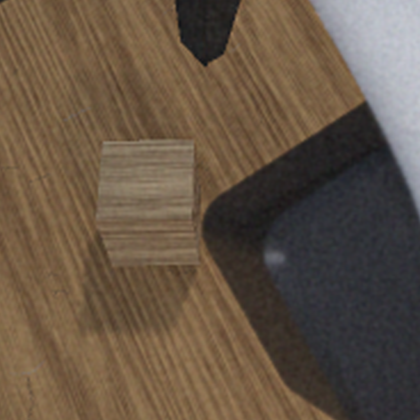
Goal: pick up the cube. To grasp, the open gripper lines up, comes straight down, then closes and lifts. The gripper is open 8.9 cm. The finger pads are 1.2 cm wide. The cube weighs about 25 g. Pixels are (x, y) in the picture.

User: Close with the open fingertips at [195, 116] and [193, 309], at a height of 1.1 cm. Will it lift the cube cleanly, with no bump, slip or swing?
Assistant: Yes.
